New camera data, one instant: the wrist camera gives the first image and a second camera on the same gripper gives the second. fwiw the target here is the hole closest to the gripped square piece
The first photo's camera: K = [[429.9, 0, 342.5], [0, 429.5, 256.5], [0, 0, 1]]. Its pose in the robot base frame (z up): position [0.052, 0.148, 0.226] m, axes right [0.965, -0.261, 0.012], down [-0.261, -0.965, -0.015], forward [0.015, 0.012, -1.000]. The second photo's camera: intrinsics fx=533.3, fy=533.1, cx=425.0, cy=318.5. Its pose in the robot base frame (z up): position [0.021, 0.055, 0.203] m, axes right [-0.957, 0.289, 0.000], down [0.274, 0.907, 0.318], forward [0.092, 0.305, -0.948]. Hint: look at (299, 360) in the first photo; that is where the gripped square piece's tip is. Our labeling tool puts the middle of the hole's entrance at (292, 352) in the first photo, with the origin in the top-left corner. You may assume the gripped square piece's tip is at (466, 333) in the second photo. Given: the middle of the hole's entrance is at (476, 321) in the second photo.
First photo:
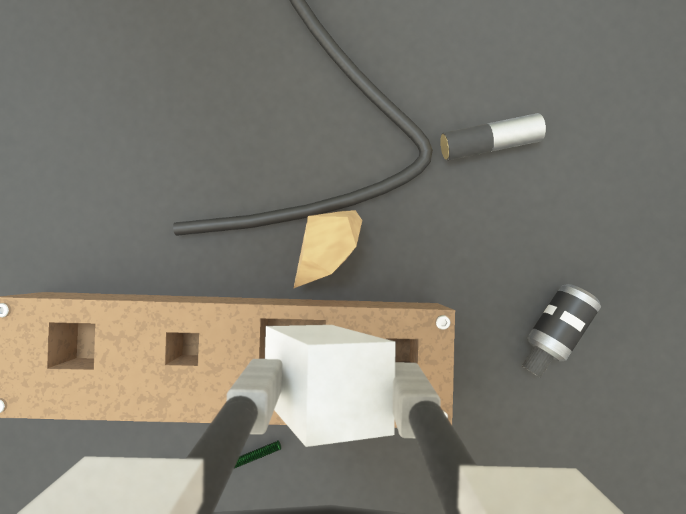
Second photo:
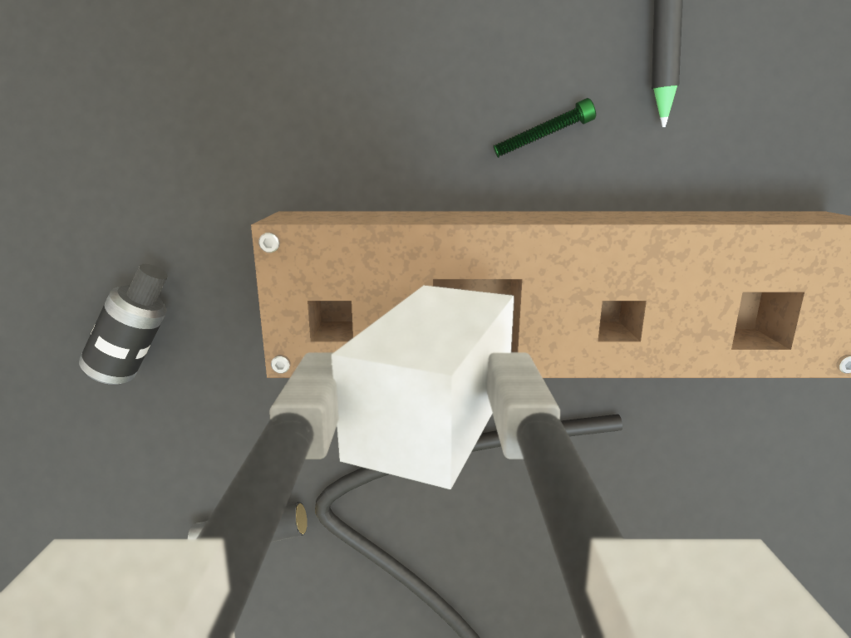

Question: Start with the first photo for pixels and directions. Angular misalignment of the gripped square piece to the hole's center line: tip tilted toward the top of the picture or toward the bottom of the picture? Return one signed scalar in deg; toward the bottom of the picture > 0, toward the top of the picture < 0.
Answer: 2
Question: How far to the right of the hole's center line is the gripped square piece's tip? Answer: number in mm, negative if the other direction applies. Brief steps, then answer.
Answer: Tip at (299, 360), hole at (292, 352)
Gap along the axis ≈ 13.3 mm
Pushed straight in, it lands at (301, 353)
Its miss has a component of 9.6 px right
Scale that way ≈ 2.25 px/mm
Offset = 9.6 / 2.25 = 4.3 mm
Answer: 4.3
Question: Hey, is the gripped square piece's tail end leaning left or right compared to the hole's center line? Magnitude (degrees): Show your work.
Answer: Tip at (299, 360)
50 mm back along its center line: (346, 388)
If it were straight, that would be at (283, 397)
The difference has a component of 62.3 px right
At about 3.31 px/mm, that's 62.3 / 3.31 = 18.8 mm
Its tail end leans asin(18.8 / 50) = 22° that way, so its tip points left
Answer: 22° right
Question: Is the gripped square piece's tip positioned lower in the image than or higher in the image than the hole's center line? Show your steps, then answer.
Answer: Tip at (299, 360), hole at (292, 352)
Gap along the axis ≈ 13.3 mm
Pushed straight in, it lands at (301, 353)
Its miss has a component of 1.4 px toward the bottom of the picture
Scale that way ≈ 2.25 px/mm
Offset = 1.4 / 2.25 = 0.6 mm
Answer: Lower
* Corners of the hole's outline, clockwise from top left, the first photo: (260, 318), (326, 320), (324, 385), (258, 384)
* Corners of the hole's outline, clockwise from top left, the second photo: (432, 279), (522, 279), (517, 361), (432, 361)
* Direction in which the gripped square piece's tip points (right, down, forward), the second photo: [0.38, -0.34, 0.86]
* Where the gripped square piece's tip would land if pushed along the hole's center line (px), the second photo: (463, 320)
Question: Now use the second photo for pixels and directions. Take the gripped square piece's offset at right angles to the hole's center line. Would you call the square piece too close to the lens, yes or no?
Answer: Yes
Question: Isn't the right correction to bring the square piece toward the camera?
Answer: No
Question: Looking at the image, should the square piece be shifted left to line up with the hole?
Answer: No
